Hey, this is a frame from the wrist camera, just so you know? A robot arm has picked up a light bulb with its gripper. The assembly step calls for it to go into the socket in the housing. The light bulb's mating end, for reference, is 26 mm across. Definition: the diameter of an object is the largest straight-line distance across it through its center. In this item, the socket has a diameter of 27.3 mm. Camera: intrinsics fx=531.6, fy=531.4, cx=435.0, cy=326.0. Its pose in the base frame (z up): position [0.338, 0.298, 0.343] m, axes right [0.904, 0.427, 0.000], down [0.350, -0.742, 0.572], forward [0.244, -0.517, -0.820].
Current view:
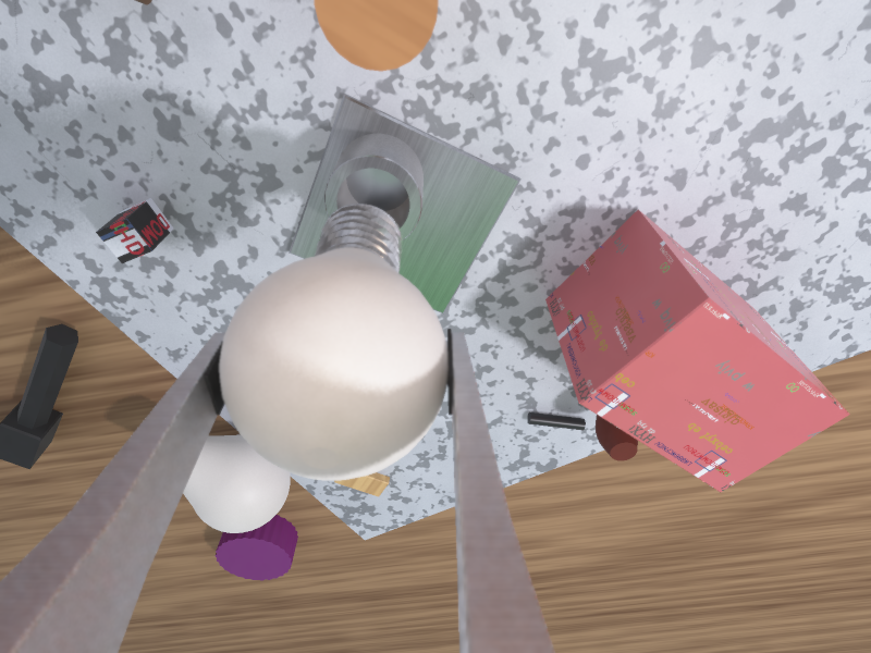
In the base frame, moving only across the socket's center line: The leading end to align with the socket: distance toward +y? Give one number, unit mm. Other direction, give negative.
-1

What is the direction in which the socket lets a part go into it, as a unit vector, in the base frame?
[0.00, 0.00, -1.00]

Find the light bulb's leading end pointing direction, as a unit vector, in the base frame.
[-0.05, 0.10, -0.99]

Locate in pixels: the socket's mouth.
(373, 204)

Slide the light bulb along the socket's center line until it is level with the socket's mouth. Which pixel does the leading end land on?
(372, 200)

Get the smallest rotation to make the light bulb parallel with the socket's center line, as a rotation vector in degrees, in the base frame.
[-6, -3, 0]

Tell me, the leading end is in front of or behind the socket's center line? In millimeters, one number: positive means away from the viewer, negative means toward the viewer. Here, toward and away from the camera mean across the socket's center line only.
-2

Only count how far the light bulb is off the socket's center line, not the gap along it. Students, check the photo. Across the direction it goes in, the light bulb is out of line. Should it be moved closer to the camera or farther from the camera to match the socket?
Farther

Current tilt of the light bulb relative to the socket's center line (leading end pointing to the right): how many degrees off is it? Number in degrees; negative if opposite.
-2.0

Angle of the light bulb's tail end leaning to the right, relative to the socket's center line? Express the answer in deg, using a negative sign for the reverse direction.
2.0

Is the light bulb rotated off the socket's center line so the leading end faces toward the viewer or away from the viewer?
Toward

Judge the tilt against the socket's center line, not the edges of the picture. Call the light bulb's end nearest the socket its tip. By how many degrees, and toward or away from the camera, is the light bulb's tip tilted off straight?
6.2 degrees, toward the camera.
